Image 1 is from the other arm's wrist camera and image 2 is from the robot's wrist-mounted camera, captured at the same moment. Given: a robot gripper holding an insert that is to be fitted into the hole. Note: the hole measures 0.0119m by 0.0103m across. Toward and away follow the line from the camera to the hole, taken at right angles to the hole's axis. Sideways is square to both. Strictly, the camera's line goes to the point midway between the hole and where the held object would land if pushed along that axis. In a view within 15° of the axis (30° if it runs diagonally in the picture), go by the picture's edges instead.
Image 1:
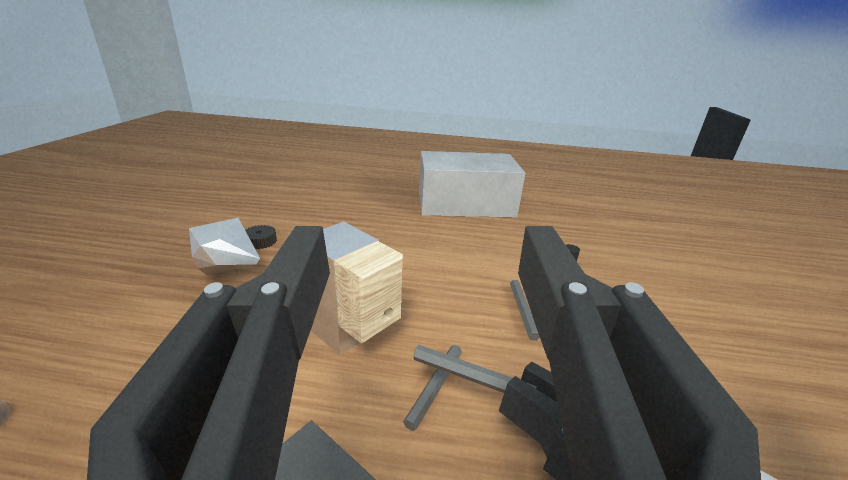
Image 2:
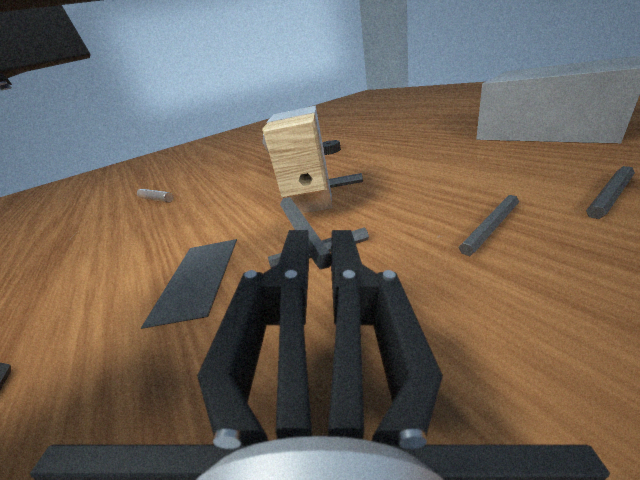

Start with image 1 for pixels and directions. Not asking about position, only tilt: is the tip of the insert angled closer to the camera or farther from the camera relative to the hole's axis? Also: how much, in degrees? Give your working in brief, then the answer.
If it were straight, the insert would be seen about 63° from end-on
It's seen about 77° from end-on
Its rear end leans 77 - 63 = 14° farther from the camera, so its tip points closer to the camera
So: closer, 14 deg
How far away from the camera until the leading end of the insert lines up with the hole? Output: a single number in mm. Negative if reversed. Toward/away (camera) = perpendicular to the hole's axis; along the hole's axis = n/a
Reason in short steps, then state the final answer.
Image 1: tip at x=416, y=352, hole at x=387, y=314
Image 2: tip at x=286, y=203, hole at x=305, y=179
Let g be the gap along the axis, d the offset away from image 1's camera, and s the offset downward in image 1
s ≈ 9.6 mm
In image 1 it looks 28.7 mm out along the axis: 0.83 g + 0.55 d - 0.01 s = 28.7
In image 2 it looks -10.9 mm across the axis (right is positive): 0.84 d - 0.54 s = -10.9
Solving: g = 39.2 mm, d = -6.8 mm
So: 6.8
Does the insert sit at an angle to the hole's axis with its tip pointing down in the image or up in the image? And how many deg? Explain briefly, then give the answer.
Tip at x=416, y=352
50 mm back along its center line: x=491, y=379
If it were straight, that would be at x=479, y=397
The difference has a component of 21.6 px up in the image
At about 1.73 px/mm, that's 21.6 / 1.73 = 12.5 mm
Its rear end leans asin(12.5 / 50) = 14° that way, so its tip points down in the image
So: down, 14 deg
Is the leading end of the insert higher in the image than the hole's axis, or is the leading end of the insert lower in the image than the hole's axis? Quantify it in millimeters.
lower, 9.6 mm
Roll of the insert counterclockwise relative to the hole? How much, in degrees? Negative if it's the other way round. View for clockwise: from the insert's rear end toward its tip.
-11
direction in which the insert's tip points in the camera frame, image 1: [-0.92, -0.25, 0.29]
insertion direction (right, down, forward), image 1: [-0.74, -0.36, 0.56]
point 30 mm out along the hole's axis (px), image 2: x=303, y=194
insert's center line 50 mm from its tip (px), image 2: x=308, y=236
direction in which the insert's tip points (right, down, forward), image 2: [-0.34, -0.47, 0.81]
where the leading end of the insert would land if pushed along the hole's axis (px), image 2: x=291, y=183
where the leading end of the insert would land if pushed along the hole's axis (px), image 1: x=375, y=323
